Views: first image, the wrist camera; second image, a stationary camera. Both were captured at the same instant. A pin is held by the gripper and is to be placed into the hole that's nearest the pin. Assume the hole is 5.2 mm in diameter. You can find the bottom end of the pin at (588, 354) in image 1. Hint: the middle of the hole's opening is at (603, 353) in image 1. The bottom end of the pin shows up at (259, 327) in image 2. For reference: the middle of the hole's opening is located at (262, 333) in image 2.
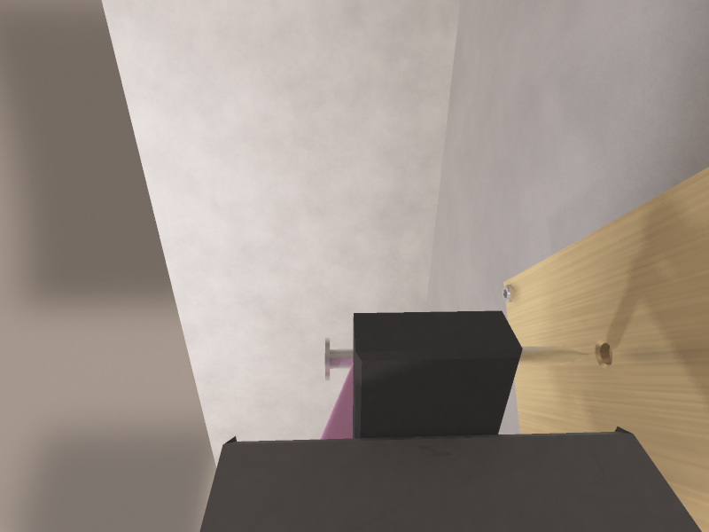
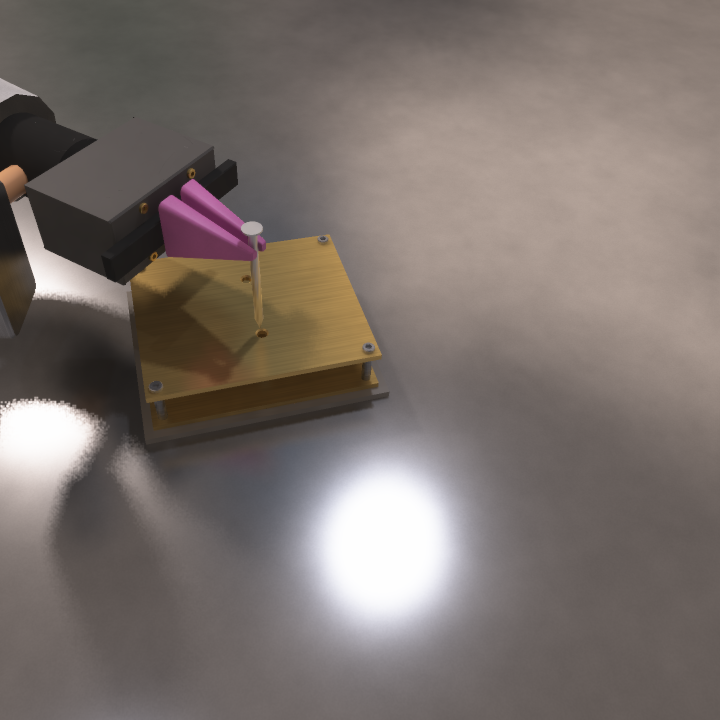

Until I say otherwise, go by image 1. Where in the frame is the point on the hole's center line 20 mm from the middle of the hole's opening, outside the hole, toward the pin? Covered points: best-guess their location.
(522, 355)
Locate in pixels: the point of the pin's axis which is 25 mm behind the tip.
(486, 356)
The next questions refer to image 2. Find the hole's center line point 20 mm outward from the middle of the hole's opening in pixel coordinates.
(260, 304)
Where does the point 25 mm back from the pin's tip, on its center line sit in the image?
(256, 291)
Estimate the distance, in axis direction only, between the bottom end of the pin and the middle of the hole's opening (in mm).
4
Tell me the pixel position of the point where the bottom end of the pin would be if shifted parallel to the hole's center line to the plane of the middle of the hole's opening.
(260, 333)
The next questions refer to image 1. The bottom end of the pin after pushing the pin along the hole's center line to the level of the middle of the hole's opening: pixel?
(605, 354)
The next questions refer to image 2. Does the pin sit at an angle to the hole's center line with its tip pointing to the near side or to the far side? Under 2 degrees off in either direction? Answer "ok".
ok
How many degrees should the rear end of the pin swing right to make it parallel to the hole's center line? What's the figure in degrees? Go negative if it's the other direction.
1
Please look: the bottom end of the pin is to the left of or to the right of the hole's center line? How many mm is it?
1 mm left
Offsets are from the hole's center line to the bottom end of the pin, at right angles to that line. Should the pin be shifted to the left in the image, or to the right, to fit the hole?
It should be shifted to the right.
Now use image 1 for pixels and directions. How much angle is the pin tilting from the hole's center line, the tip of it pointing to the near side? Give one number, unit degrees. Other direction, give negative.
-1
